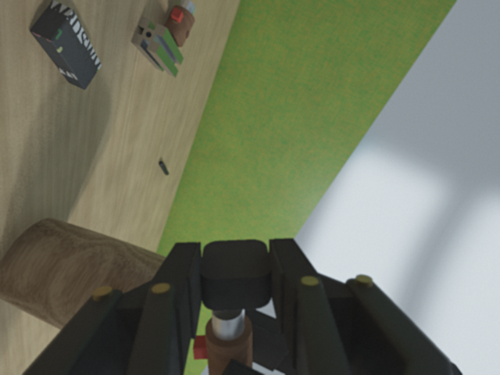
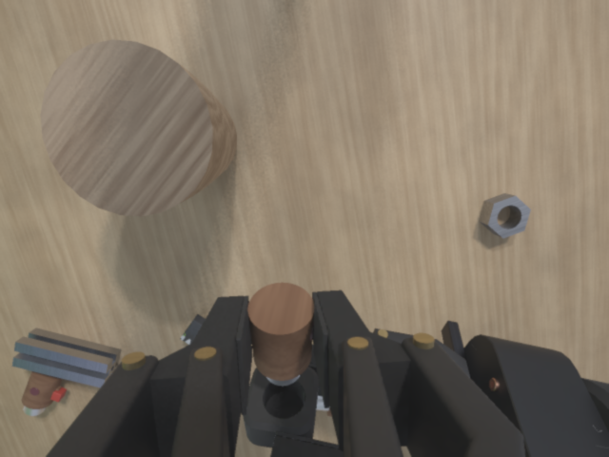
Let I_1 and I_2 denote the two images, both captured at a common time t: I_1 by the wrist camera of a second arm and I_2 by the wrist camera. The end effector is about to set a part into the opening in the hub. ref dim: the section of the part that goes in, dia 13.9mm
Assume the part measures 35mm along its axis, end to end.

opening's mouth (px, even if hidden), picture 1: [240, 291]
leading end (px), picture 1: [227, 308]
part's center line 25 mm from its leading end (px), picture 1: [229, 352]
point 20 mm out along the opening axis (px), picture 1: [241, 328]
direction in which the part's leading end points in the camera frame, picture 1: [-0.01, -0.94, -0.34]
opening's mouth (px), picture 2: [284, 396]
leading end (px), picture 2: [283, 368]
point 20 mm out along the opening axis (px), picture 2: [282, 367]
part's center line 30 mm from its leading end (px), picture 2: [281, 317]
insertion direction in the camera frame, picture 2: [-0.01, 0.79, 0.61]
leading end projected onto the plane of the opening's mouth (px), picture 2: [283, 382]
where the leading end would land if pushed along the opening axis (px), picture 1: [226, 290]
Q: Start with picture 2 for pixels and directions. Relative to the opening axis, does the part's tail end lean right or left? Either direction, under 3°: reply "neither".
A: neither
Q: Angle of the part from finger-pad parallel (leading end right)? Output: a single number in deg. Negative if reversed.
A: -1
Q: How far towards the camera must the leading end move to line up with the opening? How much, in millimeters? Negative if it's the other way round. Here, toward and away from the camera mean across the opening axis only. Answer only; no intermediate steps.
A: 5.6
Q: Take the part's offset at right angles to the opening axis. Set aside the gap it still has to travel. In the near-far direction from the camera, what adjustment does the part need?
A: Move it nearer the camera.
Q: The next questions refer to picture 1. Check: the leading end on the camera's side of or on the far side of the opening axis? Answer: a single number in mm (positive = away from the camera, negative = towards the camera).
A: 1.3
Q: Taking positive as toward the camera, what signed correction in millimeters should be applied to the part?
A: +1.3 mm
